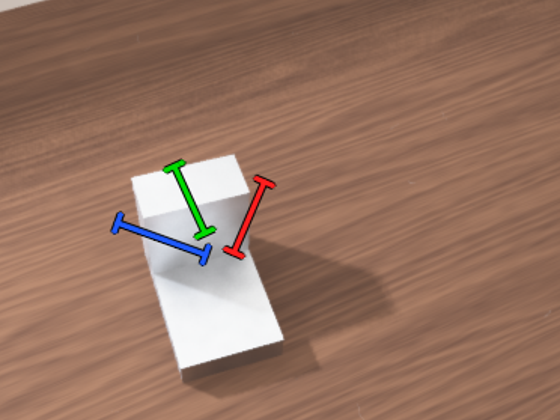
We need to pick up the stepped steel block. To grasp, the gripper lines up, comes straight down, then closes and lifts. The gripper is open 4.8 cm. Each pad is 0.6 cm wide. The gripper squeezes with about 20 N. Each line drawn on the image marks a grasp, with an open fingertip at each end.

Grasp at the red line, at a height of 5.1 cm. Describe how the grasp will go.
A finger catches its edge, and pushes it aside.
